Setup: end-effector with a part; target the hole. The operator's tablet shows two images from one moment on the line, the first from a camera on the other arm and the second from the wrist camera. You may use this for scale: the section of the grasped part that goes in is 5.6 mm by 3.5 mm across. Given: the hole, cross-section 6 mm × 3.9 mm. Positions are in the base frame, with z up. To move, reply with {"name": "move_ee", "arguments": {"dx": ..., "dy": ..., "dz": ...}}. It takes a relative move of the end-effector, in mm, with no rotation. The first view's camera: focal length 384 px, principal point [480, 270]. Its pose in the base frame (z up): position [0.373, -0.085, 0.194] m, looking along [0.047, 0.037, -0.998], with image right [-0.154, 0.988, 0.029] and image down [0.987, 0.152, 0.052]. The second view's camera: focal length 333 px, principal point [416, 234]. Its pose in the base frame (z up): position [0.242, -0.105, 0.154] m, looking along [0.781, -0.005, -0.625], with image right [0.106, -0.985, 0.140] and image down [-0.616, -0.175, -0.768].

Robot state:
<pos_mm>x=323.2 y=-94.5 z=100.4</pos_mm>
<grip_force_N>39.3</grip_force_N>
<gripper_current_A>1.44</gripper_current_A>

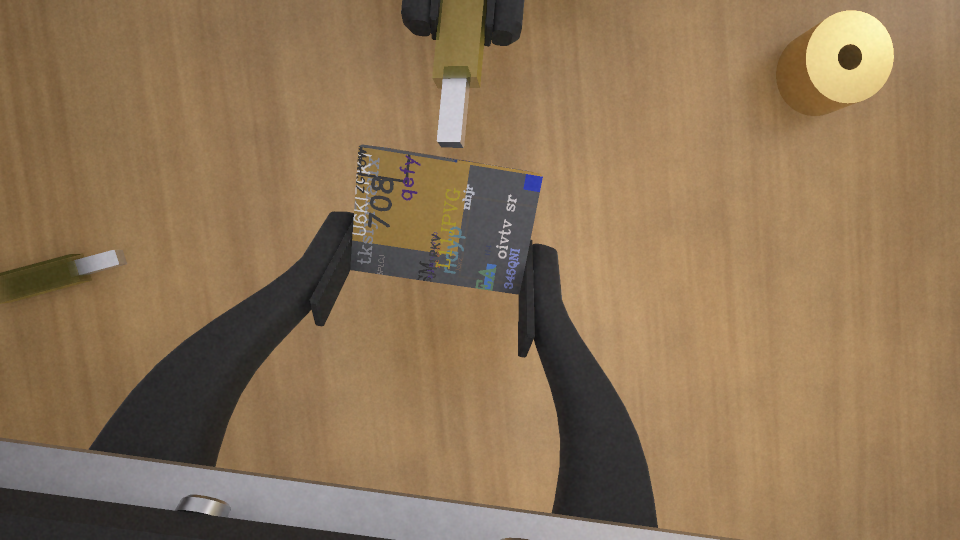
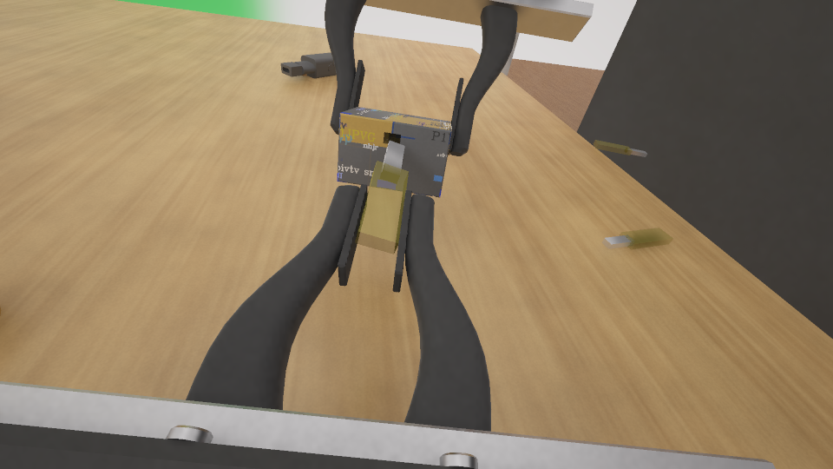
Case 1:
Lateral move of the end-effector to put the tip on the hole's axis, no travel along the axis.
{"name": "move_ee", "arguments": {"dx": 0.4, "dy": 2.0, "dz": 1.9}}
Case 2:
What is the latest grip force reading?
39.3 N
